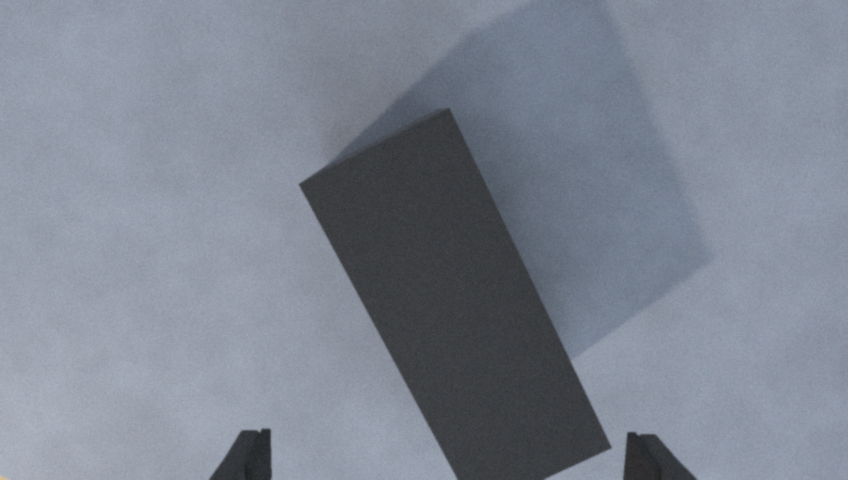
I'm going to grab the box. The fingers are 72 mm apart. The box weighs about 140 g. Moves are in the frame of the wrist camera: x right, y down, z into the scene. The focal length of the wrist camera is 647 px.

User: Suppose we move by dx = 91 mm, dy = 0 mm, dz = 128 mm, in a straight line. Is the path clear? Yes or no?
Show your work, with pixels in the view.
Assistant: Path of the gripper's tip: [449, 454] to [663, 347]
Height above the table: 168 mm to 45 mm
After 118 mm, a finger hits the box at [530, 375].
Answer: No
